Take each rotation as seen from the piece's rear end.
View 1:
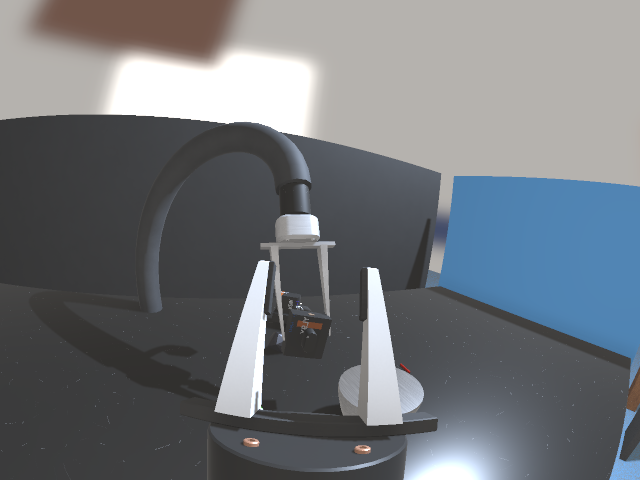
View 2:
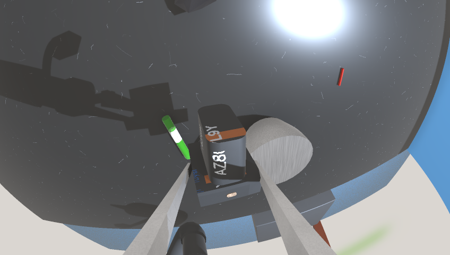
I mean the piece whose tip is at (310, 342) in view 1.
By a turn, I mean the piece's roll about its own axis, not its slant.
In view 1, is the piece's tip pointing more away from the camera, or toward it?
toward
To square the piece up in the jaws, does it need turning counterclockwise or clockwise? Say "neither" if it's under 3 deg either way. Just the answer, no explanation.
clockwise
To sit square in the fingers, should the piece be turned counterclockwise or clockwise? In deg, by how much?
14 deg clockwise
